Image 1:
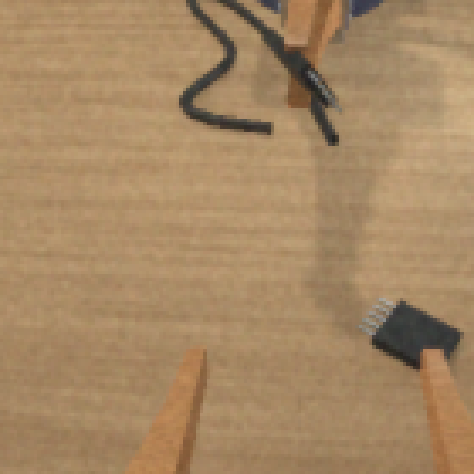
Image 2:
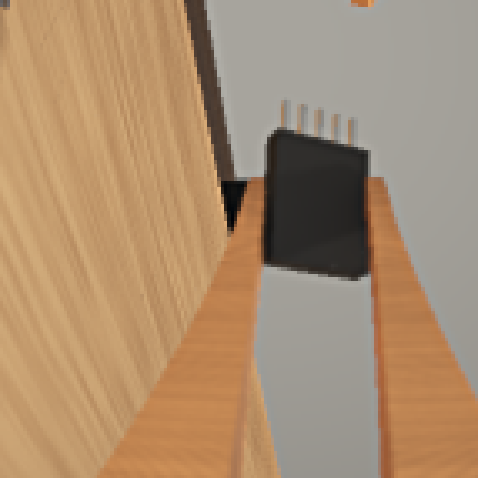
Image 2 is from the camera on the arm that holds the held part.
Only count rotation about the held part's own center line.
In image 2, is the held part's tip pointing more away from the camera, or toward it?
away
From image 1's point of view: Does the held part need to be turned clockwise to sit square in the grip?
yes
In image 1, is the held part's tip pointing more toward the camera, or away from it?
toward
